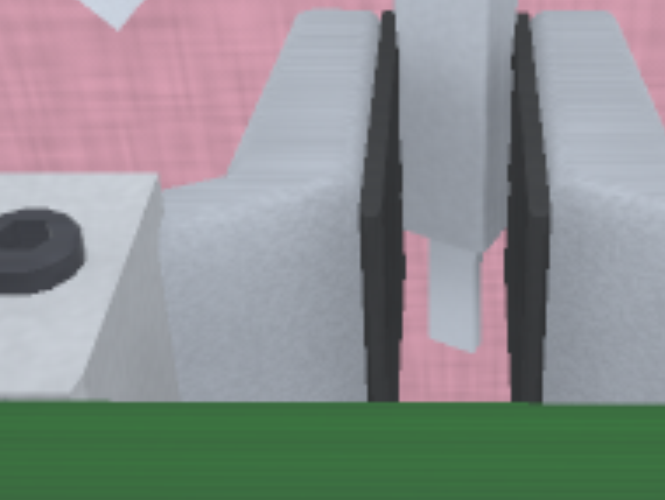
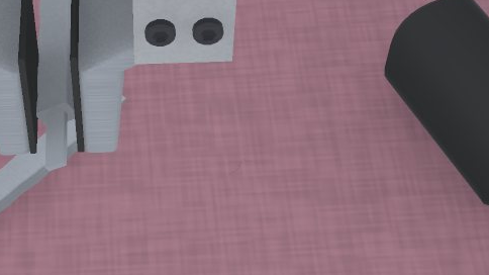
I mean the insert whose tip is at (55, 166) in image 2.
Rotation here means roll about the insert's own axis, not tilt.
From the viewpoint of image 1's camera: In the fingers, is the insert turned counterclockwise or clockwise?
Clockwise
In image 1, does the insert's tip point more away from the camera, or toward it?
Away
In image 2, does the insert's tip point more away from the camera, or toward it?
Toward
